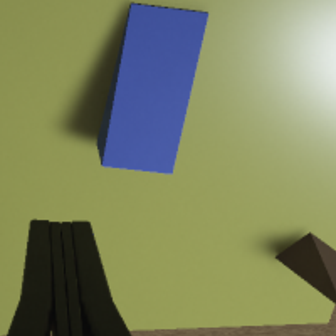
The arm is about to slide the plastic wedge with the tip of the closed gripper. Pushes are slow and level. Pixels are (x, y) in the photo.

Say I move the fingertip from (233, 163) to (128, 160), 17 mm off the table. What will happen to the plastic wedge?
It slides, and turns clockwise by about 30° (seen from above).
